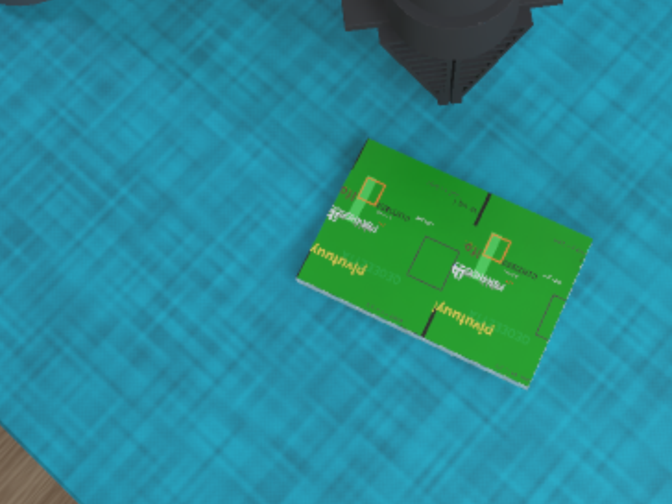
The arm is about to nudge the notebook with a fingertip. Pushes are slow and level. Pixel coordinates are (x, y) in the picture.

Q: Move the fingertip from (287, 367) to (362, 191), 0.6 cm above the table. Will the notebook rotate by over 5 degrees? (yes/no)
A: yes
